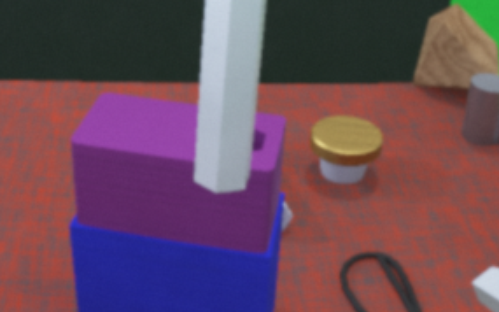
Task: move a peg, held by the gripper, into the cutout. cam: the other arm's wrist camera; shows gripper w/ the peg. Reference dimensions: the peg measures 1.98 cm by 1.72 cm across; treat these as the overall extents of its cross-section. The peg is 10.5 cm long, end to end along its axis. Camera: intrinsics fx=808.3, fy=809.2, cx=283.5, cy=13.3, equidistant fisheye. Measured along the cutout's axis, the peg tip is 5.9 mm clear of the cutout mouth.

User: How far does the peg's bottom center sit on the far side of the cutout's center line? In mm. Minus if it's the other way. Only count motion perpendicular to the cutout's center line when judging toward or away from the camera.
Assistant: -37
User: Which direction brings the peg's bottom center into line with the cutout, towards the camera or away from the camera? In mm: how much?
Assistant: Away, 37 mm
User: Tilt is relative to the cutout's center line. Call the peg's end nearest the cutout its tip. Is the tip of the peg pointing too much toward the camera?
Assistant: Yes
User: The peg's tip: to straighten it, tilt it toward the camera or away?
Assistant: Away, by 4°.
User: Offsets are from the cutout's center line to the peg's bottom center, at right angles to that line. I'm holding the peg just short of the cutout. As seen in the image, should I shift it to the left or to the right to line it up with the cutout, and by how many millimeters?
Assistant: To the right, 5 mm
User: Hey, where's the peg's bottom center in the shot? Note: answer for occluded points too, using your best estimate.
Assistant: (222, 179)
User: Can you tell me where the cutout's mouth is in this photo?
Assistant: (238, 138)
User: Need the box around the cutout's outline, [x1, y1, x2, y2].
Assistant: [211, 124, 265, 153]
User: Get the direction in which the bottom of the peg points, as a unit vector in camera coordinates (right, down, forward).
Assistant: [-0.10, 0.94, 0.33]
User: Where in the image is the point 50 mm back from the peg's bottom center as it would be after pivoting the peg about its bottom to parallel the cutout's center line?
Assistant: (227, 47)
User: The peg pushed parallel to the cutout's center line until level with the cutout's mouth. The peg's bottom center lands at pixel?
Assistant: (221, 193)
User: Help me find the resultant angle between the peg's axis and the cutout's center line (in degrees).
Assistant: 4°
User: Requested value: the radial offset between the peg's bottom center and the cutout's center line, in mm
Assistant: 37 mm
